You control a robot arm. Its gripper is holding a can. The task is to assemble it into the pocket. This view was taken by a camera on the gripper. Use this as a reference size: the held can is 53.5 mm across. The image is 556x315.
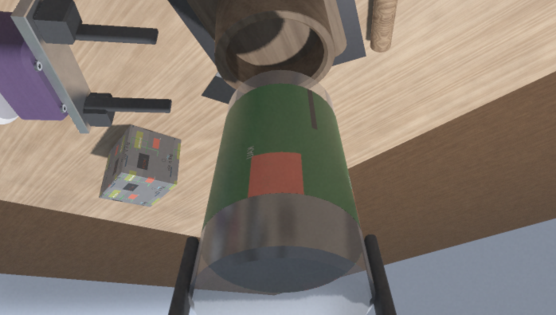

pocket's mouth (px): (275, 60)
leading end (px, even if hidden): (281, 115)
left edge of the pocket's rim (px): (226, 65)
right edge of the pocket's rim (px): (324, 56)
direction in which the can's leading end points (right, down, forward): [-0.02, -0.58, 0.82]
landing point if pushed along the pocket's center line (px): (275, 60)
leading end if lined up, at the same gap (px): (281, 115)
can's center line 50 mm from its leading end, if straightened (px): (290, 210)
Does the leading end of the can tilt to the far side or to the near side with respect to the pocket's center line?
far side
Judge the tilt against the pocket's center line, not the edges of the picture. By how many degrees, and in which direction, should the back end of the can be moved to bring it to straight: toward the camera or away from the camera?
20°, away from the camera
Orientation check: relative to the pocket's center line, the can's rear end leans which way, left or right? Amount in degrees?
left, 3 degrees
